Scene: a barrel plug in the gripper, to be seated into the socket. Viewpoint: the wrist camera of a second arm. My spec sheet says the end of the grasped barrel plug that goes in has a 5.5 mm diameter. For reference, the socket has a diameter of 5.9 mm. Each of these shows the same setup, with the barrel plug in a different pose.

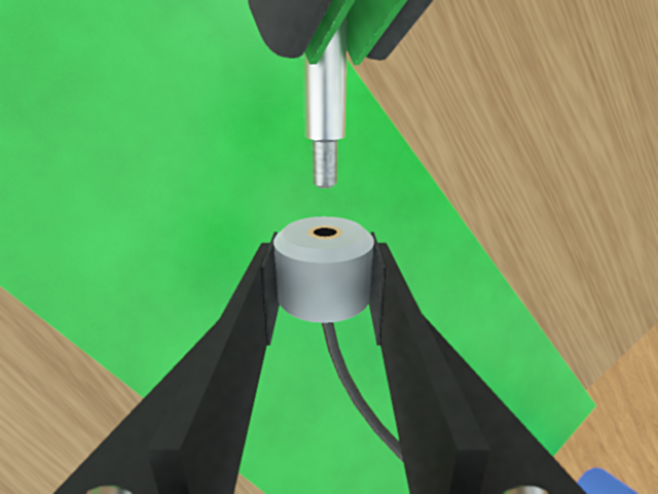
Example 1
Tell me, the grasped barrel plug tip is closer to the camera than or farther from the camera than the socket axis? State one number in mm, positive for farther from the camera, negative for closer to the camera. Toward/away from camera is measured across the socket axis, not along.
0
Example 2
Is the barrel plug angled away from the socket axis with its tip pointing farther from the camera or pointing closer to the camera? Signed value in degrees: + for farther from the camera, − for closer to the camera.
0
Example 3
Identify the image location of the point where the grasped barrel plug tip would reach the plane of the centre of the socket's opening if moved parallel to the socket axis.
(325, 232)
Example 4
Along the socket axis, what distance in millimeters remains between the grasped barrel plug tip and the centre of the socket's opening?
11 mm

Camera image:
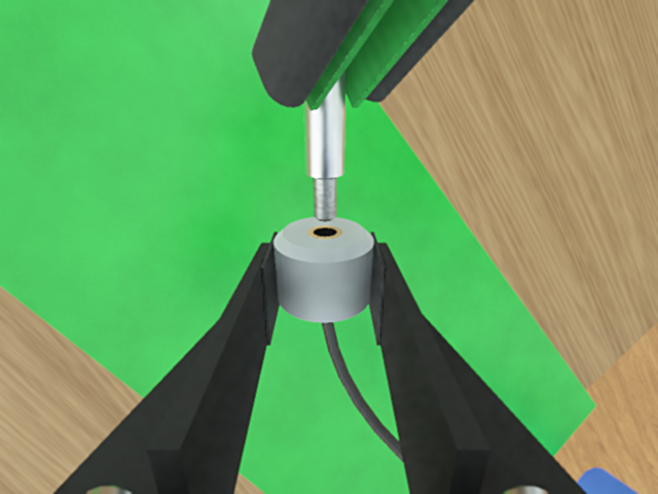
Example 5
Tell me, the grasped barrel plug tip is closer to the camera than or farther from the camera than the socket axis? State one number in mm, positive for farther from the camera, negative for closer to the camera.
0
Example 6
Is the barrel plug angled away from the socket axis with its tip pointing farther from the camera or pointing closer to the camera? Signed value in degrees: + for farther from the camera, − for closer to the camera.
0
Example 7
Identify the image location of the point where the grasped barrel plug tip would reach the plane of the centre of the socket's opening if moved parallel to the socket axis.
(325, 232)
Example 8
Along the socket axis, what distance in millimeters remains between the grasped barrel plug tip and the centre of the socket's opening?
4 mm

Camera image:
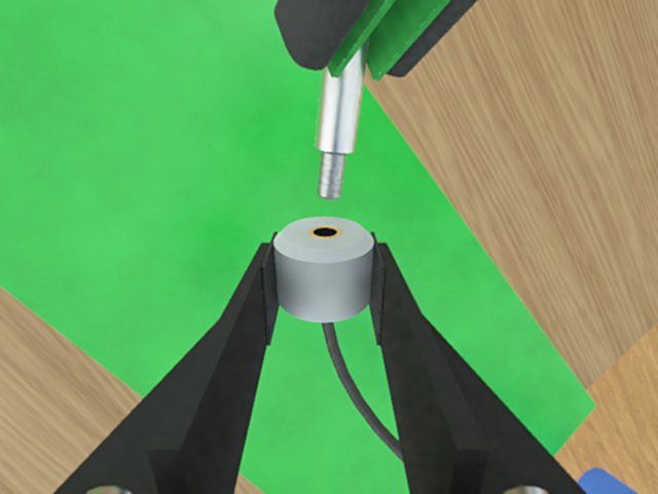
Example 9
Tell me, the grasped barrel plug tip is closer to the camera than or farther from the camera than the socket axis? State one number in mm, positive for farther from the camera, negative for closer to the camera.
-1
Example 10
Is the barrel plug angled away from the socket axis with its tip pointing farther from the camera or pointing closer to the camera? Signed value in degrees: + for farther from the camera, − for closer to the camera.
-1
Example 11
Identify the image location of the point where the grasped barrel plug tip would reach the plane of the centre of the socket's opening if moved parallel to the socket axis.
(328, 234)
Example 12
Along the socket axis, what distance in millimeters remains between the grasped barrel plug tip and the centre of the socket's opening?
9 mm

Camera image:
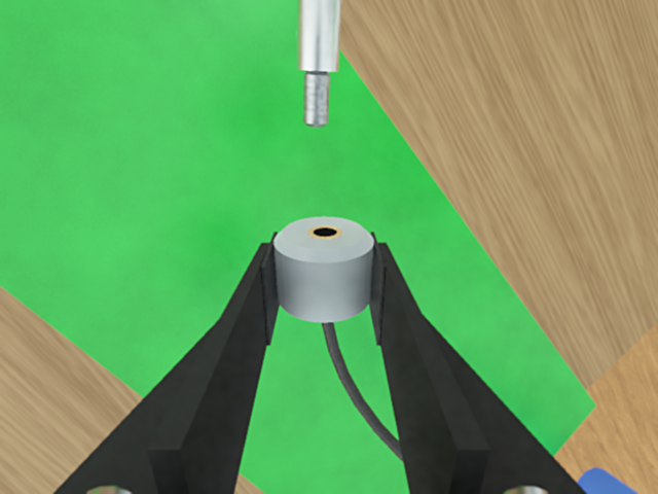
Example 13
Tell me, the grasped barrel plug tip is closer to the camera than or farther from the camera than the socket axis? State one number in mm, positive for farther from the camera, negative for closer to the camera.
2
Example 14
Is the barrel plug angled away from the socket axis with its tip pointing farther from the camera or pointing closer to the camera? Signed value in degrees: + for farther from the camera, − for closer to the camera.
1
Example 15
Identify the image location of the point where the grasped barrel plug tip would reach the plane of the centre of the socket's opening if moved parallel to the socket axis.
(316, 228)
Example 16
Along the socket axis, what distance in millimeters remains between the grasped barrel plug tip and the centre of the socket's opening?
24 mm

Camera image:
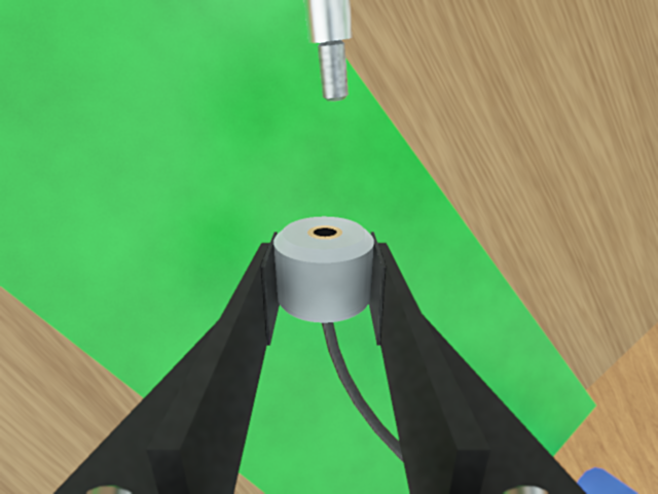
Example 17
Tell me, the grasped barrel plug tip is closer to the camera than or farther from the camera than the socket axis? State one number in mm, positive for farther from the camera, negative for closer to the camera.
2
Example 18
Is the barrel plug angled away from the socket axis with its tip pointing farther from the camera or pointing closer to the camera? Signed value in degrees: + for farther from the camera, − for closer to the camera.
5
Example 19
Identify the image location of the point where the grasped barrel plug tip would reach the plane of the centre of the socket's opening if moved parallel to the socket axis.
(334, 228)
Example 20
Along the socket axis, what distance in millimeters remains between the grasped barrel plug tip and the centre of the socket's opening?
30 mm

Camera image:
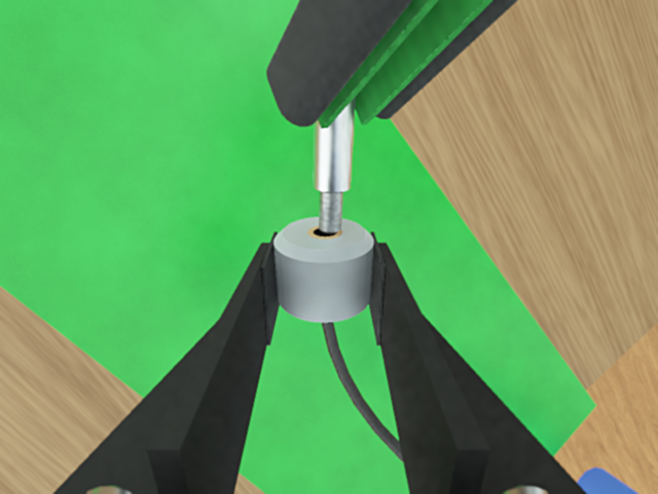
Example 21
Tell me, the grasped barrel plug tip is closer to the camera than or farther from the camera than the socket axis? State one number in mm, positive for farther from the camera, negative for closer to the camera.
0
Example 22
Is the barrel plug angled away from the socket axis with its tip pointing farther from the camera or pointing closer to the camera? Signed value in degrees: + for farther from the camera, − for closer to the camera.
-1
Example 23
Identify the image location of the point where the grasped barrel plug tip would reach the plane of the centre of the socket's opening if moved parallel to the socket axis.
(330, 231)
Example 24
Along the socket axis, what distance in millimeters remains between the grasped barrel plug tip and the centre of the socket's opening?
0 mm

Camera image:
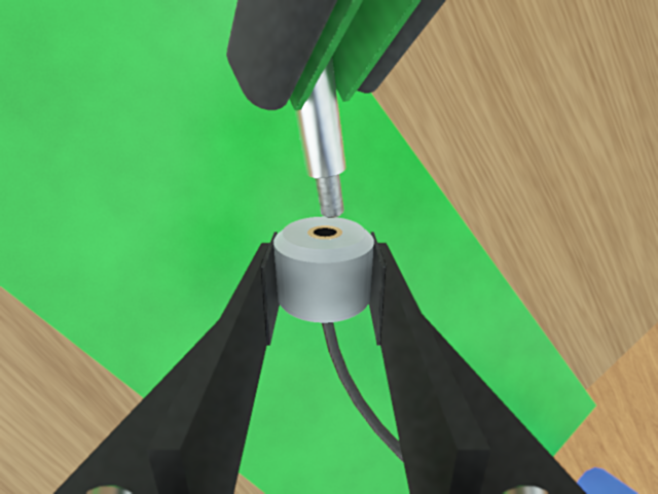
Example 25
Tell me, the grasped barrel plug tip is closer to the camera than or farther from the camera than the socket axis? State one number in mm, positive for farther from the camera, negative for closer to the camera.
-1
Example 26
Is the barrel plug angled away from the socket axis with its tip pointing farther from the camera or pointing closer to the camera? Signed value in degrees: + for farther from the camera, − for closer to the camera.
7
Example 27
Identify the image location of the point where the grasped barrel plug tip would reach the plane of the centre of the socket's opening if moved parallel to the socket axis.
(332, 234)
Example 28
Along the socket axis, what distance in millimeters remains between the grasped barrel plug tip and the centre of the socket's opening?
5 mm
